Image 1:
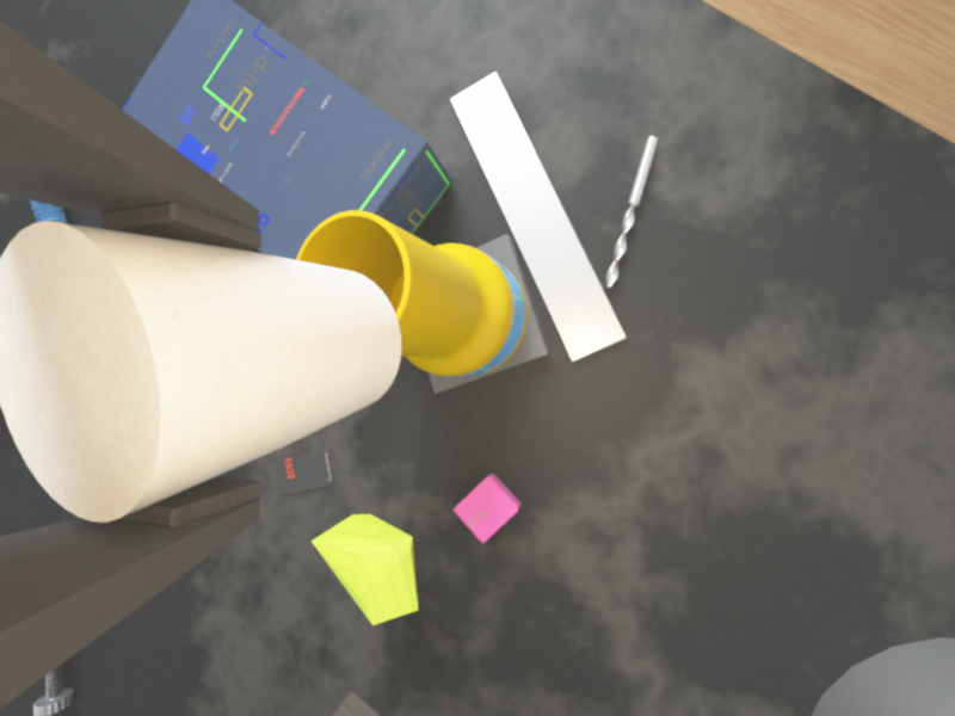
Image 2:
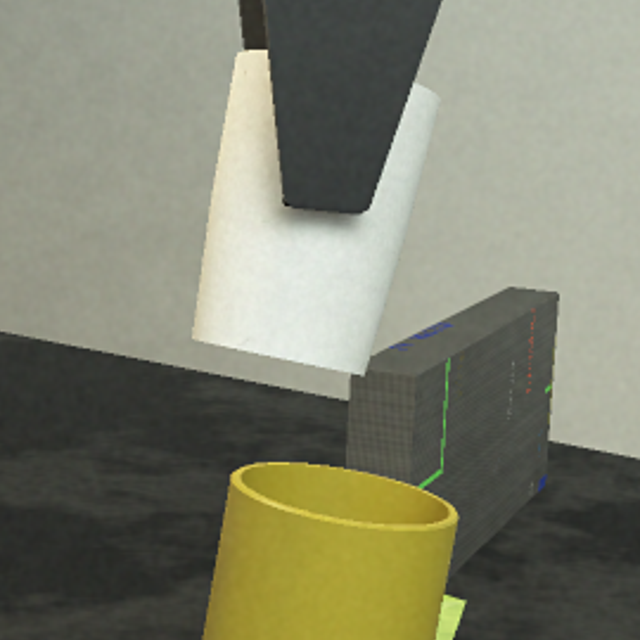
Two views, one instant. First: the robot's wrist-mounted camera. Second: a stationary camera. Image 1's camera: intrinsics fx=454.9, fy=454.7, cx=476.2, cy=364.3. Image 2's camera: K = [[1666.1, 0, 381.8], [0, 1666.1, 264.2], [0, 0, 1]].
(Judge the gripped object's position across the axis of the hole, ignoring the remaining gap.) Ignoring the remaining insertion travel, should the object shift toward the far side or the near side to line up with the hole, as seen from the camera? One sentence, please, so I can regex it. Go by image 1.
It should shift toward the far side.

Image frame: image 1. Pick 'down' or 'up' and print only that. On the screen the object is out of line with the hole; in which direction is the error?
down

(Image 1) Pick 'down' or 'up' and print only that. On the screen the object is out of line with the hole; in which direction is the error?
down

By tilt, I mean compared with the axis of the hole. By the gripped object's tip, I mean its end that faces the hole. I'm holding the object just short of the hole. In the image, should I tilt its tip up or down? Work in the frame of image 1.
Down

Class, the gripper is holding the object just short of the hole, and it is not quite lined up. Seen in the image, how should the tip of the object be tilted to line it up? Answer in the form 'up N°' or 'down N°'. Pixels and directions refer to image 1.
down 9°

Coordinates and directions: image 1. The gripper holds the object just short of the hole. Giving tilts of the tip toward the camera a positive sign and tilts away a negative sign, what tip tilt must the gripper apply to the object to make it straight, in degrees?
-2°
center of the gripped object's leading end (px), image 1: (342, 340)
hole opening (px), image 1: (346, 282)
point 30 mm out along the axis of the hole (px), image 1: (244, 253)
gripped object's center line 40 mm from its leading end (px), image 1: (123, 369)
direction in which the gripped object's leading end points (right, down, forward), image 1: [0.41, -0.14, 0.90]
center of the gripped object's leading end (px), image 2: (278, 357)
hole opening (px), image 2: (345, 493)
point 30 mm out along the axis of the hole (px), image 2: (380, 301)
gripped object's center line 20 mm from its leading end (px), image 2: (304, 235)
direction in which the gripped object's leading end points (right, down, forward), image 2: [-0.21, 0.98, -0.06]
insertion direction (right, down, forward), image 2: [-0.18, 0.98, 0.09]
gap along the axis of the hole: 16.8 mm
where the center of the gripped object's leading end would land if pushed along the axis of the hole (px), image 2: (260, 458)
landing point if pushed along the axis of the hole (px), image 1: (387, 344)

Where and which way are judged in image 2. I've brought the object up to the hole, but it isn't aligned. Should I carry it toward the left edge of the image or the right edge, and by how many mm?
The right edge, 14.0 mm

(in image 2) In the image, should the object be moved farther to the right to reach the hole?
Yes
